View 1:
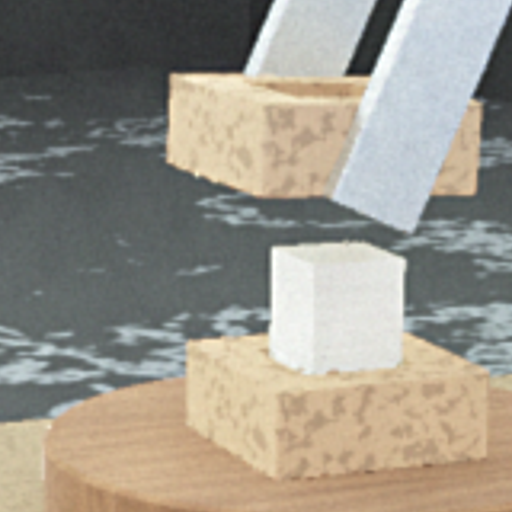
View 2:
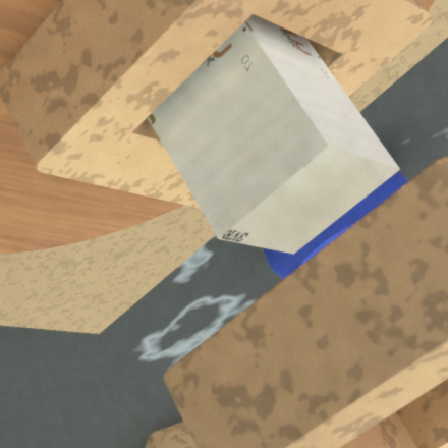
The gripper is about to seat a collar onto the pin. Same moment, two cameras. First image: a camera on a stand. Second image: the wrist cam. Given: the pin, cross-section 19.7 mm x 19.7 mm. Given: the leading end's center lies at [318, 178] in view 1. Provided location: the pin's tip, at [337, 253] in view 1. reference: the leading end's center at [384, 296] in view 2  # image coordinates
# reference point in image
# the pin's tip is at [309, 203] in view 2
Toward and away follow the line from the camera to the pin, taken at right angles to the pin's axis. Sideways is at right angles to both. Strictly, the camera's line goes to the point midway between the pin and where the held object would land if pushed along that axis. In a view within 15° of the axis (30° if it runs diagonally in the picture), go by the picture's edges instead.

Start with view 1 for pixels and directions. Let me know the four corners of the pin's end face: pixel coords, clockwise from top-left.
[272, 247], [360, 241], [404, 258], [314, 265]
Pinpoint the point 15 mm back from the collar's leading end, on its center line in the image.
[323, 102]
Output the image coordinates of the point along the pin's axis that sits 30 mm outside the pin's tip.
[341, 103]
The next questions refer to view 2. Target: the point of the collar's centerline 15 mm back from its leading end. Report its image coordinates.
[444, 391]
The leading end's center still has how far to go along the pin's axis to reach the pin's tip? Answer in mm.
15 mm
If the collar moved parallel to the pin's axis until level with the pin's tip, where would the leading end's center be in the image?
[326, 208]
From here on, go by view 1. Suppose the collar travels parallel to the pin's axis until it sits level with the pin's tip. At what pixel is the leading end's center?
[317, 254]
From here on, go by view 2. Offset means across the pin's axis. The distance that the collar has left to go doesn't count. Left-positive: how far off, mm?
-2 mm
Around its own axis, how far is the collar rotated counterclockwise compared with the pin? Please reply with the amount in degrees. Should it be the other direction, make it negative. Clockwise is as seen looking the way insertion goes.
1
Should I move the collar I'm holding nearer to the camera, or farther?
I should move it nearer.
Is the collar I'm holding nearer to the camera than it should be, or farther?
It's farther than it should be.
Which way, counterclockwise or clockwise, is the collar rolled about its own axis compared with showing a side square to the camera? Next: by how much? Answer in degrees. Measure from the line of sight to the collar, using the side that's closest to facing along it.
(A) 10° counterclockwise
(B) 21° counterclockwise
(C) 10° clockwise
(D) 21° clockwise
B
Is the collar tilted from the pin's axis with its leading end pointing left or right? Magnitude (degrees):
right, 1°
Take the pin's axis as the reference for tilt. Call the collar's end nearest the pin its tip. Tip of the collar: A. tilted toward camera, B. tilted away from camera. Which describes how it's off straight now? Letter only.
B
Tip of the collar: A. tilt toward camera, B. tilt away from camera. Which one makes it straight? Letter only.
A
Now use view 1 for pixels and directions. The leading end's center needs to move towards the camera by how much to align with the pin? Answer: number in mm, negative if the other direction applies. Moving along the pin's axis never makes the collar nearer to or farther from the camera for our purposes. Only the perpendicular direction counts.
-2
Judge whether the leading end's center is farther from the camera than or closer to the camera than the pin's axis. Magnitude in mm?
closer, 2 mm
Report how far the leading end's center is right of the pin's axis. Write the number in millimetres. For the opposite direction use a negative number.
-4
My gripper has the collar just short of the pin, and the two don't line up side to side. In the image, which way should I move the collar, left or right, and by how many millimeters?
Right, 4 mm
